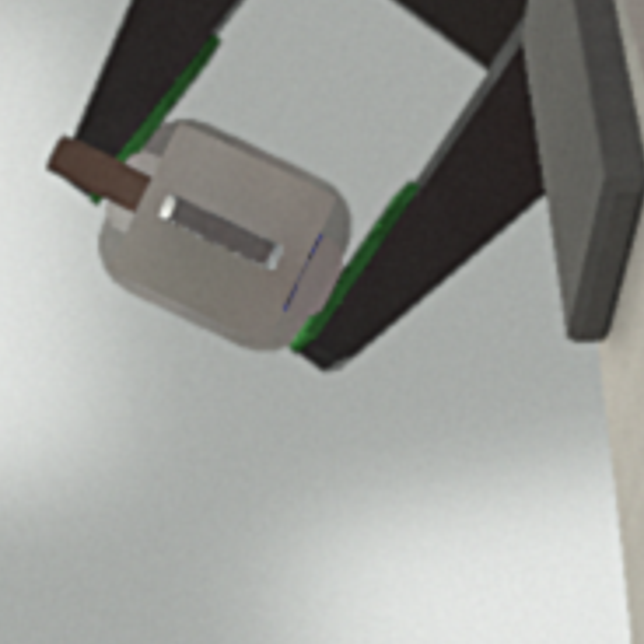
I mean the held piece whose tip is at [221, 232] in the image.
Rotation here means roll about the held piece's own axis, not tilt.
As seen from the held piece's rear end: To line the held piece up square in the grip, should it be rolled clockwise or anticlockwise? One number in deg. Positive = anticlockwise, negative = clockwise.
11
